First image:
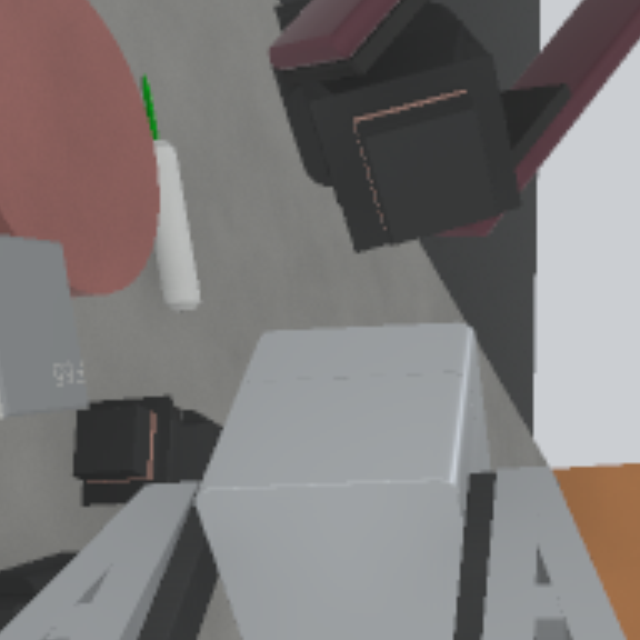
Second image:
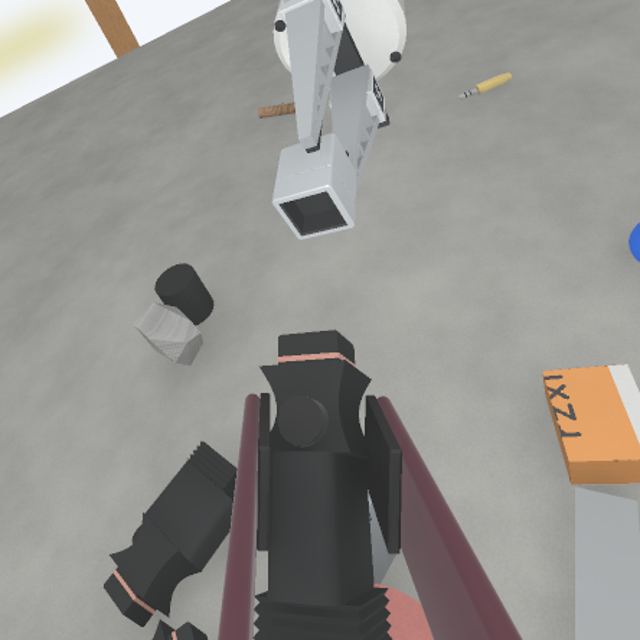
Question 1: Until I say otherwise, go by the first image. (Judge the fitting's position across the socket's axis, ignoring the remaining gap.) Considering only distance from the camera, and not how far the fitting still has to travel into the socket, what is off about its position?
It is too close to the camera

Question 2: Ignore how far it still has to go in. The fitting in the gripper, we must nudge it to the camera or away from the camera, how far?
Away from the camera, 6.0 mm.

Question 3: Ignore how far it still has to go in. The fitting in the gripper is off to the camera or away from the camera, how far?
To the camera, 6.0 mm.

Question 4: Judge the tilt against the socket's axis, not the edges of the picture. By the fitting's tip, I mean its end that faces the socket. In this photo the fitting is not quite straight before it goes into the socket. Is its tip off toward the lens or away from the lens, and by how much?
Toward the lens, 6°

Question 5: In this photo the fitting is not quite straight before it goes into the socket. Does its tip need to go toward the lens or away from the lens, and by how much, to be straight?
Away from the lens, 6°

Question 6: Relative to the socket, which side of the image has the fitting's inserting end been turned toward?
Right

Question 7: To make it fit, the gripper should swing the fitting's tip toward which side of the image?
Left
